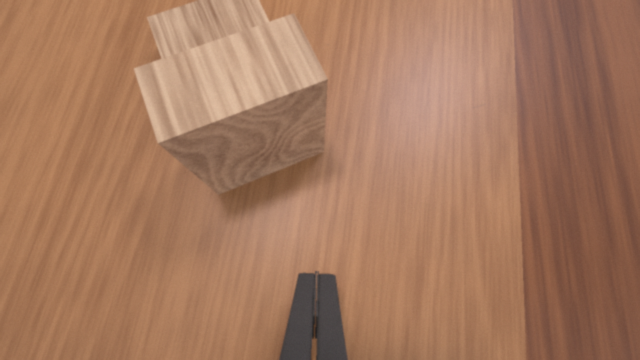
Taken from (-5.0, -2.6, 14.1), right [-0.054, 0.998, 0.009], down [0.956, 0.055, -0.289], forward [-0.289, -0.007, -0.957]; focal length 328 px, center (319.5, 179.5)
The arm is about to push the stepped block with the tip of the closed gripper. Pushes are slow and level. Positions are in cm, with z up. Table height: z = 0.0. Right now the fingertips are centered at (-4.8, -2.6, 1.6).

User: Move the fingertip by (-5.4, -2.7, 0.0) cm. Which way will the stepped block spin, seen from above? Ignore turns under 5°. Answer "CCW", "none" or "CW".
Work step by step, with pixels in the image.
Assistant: The push goes from (316, 282) to (258, 140).
In the image, it goes mostly up.
The center of mass is at (238, 92). Projected to the push's height, it's at (241, 98).
The push's line passes through the center of mass.
Pushing up, through the center of mass, slides it with almost no turn.
Answer: none

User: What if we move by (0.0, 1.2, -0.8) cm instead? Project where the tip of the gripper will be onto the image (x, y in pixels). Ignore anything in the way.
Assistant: (347, 284)

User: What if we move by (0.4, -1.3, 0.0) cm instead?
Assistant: (281, 291)

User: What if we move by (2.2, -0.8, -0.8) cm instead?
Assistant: (292, 343)
